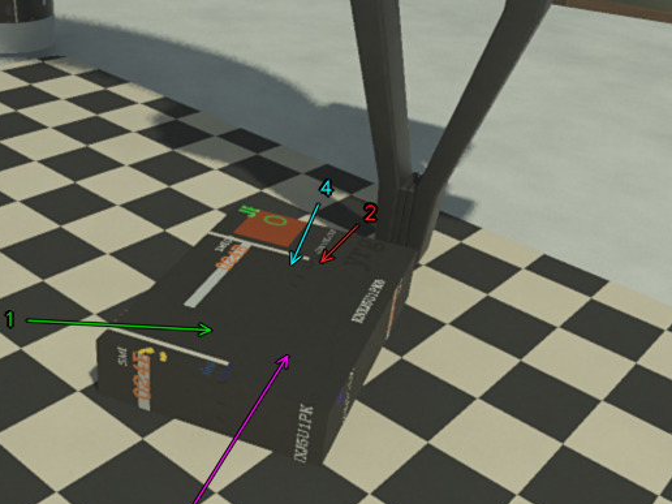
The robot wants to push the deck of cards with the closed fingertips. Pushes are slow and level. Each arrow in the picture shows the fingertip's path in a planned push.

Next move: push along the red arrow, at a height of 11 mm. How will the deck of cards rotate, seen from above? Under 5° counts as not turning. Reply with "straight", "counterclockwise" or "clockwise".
straight
